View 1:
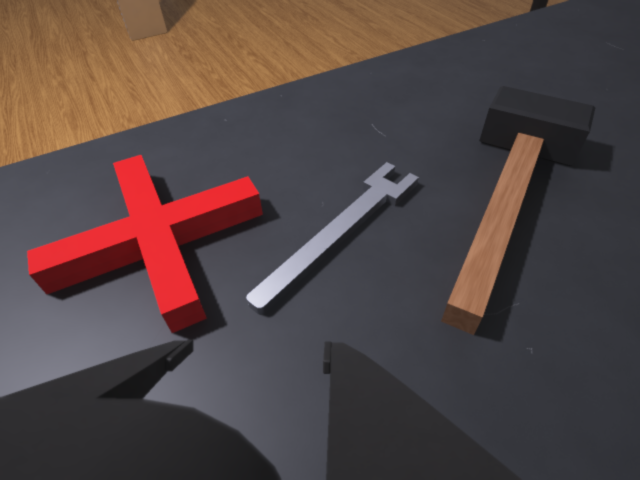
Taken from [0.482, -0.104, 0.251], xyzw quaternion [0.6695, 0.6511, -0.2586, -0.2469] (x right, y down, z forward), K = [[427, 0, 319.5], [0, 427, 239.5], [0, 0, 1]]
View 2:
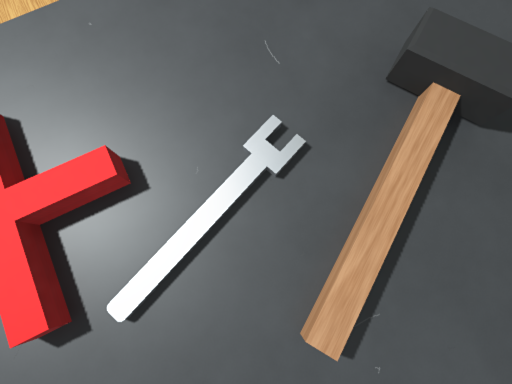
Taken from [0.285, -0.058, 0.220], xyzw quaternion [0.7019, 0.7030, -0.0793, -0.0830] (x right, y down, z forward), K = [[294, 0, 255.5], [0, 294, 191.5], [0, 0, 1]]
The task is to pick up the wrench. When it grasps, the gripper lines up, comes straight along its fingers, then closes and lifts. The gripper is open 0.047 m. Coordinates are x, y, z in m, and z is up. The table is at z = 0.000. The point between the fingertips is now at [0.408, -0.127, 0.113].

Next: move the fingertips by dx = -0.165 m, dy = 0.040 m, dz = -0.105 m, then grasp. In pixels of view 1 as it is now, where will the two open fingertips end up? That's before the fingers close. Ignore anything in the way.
[313, 219] and [371, 219]

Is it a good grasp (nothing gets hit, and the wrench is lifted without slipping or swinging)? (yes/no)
no

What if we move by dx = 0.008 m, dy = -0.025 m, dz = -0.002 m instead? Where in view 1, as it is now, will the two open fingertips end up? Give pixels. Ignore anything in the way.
[120, 372] and [253, 374]

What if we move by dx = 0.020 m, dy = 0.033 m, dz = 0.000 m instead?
[282, 399] and [427, 402]
